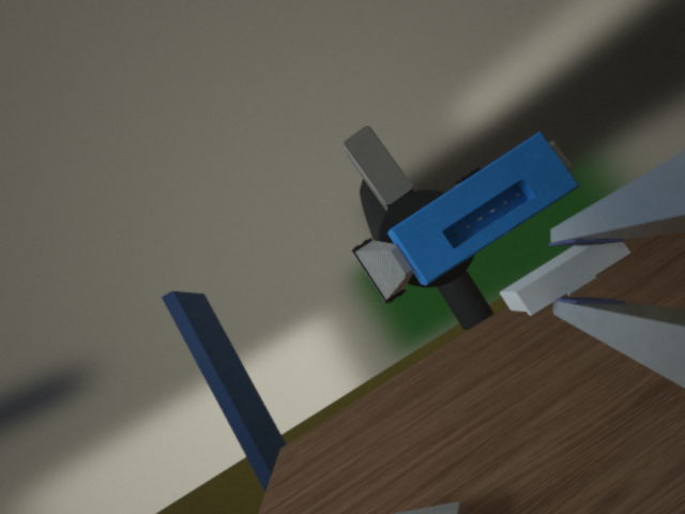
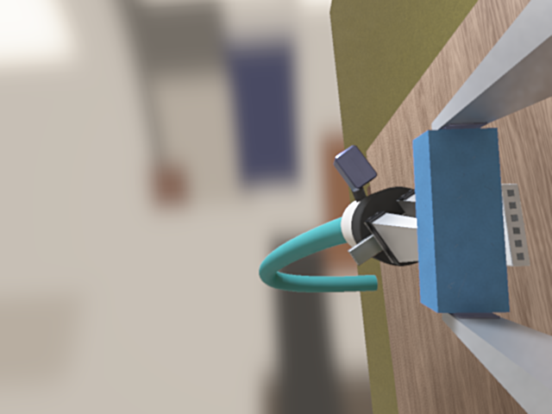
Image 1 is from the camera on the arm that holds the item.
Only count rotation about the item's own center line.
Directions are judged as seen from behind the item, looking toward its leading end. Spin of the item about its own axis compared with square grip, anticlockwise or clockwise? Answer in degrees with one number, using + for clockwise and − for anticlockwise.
-31
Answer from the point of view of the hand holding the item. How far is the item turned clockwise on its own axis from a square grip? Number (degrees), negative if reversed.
-31
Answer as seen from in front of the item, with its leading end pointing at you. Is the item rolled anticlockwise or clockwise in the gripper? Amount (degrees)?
clockwise, 31°
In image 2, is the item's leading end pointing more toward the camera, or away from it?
toward
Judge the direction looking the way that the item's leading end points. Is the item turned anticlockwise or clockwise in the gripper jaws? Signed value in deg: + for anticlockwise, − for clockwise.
31
